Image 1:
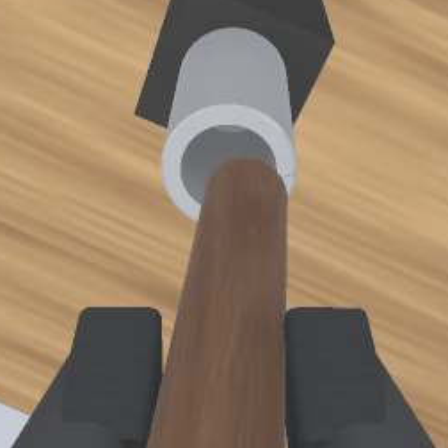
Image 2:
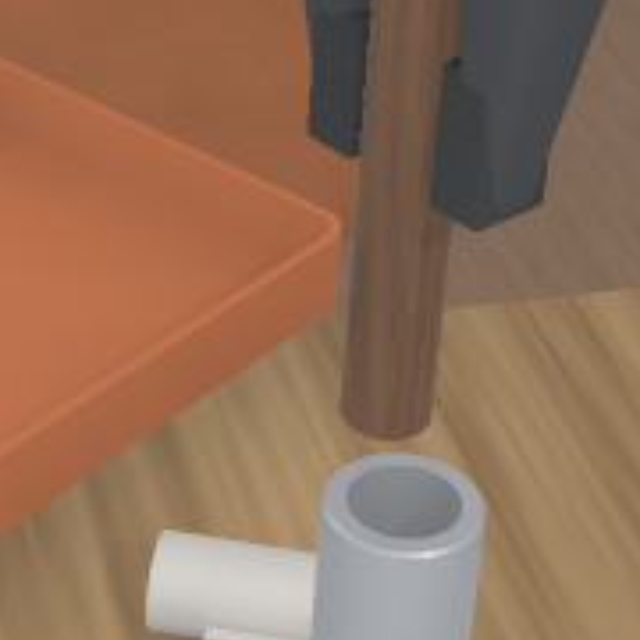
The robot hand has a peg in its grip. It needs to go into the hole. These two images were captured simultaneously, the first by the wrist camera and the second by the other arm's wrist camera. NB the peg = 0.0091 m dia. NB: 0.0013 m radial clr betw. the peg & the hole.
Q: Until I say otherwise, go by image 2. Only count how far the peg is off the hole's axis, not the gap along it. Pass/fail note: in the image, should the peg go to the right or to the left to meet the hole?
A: To the right

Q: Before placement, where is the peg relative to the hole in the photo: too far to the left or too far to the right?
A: It's too far to the left.

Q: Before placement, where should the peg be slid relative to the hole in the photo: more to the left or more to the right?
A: It should be slid more to the right.

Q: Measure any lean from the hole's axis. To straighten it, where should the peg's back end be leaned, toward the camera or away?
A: It should be leaned away from the camera.
